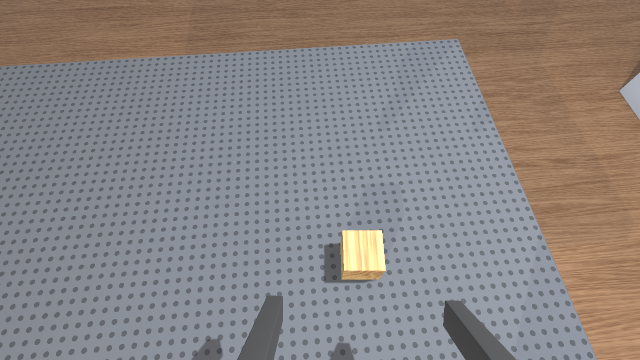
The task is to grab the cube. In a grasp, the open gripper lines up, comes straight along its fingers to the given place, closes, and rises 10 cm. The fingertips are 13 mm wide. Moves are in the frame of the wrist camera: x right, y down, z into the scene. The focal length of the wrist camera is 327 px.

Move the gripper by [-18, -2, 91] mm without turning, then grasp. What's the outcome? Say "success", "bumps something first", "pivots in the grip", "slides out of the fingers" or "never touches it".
bumps something first
